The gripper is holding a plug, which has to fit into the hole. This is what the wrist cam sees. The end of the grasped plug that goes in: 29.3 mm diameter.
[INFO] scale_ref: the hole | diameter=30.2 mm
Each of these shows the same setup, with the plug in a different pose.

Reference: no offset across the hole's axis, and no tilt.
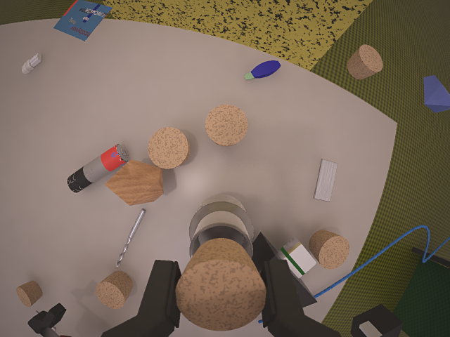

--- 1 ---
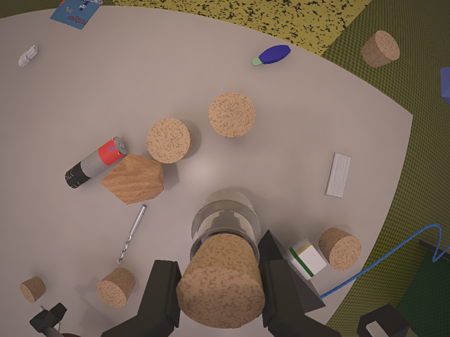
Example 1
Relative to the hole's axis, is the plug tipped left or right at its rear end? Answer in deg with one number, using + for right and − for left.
-3
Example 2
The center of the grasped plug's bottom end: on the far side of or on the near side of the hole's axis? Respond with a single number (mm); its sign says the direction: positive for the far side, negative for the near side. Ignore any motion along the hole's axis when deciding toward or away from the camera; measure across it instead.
-2.2
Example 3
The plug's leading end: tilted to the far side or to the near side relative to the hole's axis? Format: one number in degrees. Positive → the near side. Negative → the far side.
6
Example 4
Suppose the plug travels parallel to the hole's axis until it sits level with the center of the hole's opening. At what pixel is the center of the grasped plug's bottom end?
[226, 256]

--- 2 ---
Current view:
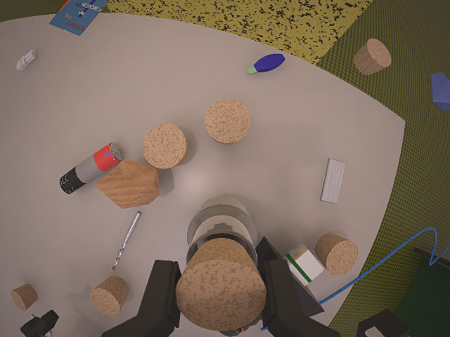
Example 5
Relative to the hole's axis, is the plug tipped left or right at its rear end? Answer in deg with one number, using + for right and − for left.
0
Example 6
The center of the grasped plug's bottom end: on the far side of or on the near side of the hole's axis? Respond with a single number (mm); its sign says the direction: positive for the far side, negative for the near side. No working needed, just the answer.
0.0
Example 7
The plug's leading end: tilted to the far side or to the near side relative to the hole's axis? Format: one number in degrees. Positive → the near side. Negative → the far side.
0
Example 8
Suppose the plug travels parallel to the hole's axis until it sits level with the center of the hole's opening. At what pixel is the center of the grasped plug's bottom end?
[221, 263]
